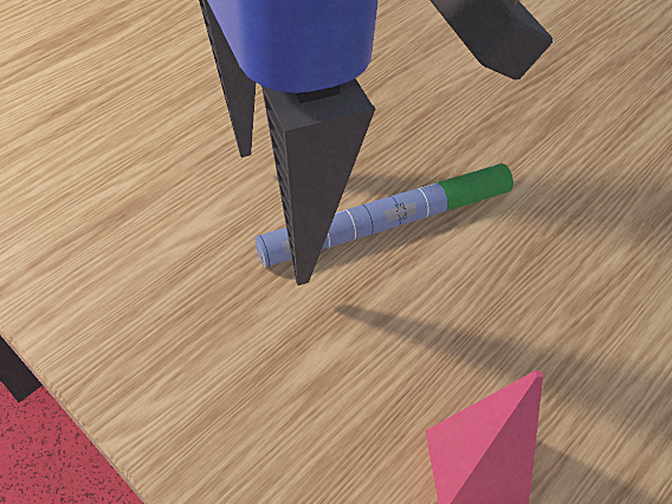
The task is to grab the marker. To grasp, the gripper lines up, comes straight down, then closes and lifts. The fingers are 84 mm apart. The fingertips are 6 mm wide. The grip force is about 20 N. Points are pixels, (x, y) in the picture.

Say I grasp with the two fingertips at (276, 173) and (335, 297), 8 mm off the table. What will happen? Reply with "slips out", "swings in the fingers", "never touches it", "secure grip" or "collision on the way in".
secure grip
